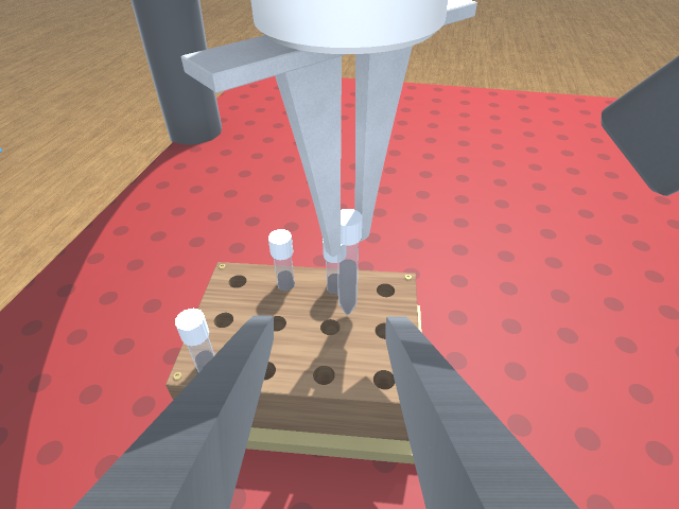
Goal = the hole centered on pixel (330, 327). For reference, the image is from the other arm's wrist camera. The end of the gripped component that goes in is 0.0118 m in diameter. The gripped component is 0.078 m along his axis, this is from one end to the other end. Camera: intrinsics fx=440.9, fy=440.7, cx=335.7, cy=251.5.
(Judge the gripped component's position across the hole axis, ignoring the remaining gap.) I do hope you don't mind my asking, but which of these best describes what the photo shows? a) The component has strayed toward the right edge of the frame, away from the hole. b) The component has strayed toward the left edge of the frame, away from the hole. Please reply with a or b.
a
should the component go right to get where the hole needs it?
no
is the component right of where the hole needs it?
yes
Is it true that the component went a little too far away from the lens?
Yes
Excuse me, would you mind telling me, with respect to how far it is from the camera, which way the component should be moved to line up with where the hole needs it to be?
Nearer the camera
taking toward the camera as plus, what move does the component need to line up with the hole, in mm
+8.5 mm
